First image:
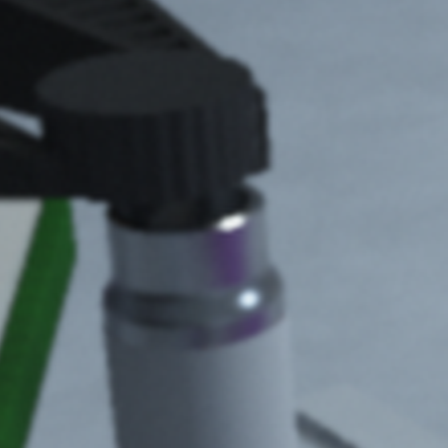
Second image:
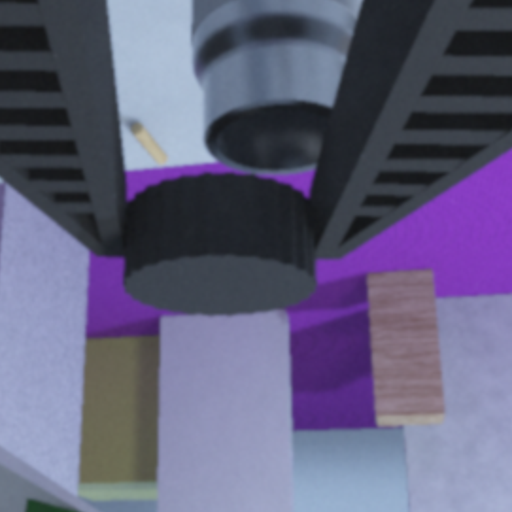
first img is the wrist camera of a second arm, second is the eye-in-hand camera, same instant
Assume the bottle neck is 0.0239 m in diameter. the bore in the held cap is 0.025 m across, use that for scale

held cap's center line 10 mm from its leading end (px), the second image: (219, 271)
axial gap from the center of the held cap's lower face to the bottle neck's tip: 0.009 m
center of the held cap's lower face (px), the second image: (219, 212)

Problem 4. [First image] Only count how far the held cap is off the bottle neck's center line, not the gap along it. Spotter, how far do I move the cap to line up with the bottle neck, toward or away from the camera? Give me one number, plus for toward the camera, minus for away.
-10 mm

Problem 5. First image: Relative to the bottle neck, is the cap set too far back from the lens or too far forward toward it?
Too far forward toward the lens, 10 mm.
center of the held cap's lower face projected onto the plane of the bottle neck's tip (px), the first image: (158, 229)
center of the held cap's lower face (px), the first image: (152, 167)
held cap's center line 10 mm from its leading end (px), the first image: (146, 99)
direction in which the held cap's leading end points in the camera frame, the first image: [0.03, 0.93, 0.37]
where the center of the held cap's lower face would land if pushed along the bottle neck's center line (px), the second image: (219, 160)

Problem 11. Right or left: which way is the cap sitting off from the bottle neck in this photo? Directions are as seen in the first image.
left
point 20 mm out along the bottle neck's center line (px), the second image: (282, 261)
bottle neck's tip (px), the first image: (185, 202)
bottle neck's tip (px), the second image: (279, 142)
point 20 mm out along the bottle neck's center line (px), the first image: (173, 72)
